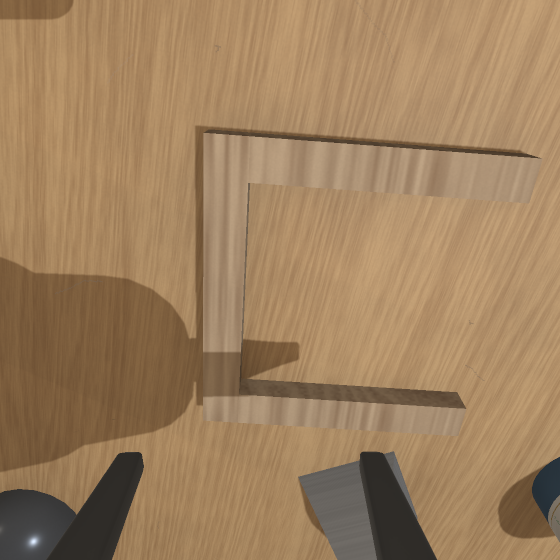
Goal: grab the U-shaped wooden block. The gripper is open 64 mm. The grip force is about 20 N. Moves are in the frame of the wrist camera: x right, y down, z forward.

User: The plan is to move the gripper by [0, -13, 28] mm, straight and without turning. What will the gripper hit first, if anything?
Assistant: Nothing

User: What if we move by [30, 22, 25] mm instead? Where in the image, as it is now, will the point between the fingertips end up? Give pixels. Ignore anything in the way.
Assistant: [341, 495]

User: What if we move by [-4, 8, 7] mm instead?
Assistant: [239, 476]
